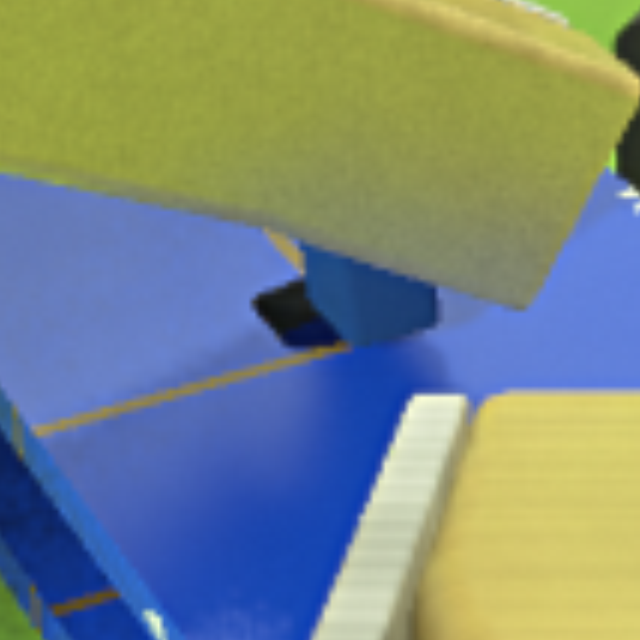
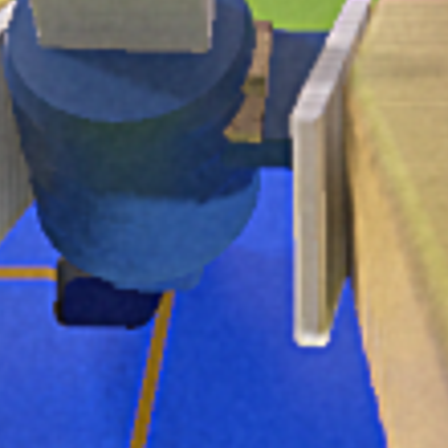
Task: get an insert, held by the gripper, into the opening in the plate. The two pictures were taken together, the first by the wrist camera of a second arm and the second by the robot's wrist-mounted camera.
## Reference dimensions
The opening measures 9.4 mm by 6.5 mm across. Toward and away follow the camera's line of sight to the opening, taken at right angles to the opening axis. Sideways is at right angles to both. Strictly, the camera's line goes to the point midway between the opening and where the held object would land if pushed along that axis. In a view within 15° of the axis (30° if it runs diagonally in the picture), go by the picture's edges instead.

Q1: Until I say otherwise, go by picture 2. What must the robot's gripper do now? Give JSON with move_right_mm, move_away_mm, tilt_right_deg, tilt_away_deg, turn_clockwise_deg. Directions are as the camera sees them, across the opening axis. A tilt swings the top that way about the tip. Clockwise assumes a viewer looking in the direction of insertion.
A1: {"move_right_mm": -4.2, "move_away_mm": -0.4, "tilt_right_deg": -2, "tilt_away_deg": 8, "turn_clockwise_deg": 2}
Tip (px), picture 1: (371, 307)
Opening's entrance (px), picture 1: (319, 311)
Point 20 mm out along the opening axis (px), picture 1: (300, 20)
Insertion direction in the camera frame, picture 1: [0.01, 0.92, 0.40]
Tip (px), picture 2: (158, 258)
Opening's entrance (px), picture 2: (110, 289)
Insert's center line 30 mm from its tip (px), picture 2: (132, 56)
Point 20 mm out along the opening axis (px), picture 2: (70, 135)
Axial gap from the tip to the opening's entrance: 1.6 mm
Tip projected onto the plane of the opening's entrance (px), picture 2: (161, 269)
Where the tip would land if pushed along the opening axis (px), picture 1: (373, 330)
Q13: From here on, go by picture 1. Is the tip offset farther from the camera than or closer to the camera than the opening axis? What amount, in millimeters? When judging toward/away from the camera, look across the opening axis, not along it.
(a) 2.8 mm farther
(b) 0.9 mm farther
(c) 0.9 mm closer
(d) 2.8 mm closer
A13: d
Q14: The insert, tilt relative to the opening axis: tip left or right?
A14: Right
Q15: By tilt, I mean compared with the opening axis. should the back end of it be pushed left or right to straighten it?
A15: right
